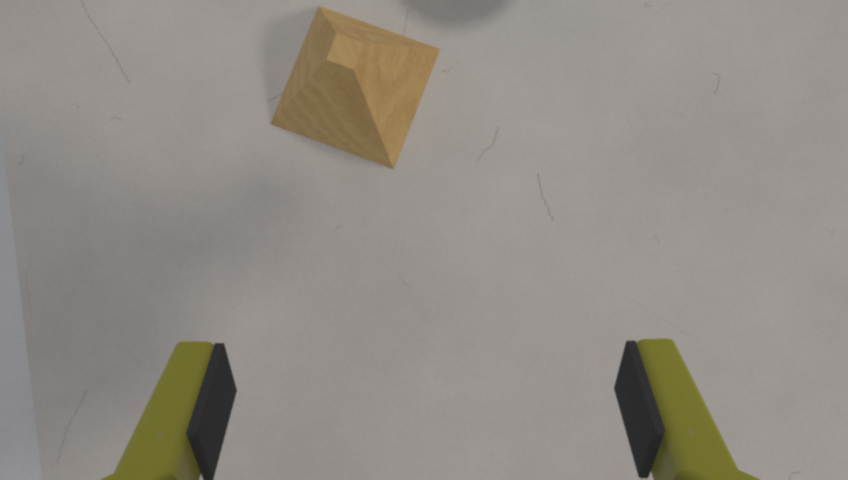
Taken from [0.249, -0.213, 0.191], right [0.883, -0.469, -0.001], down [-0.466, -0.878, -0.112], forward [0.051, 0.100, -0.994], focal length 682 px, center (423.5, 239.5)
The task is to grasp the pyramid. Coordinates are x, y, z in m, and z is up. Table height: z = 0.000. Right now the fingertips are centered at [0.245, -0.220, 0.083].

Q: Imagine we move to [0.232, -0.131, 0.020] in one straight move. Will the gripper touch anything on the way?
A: Yes

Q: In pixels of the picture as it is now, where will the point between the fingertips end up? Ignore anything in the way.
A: [219, 69]
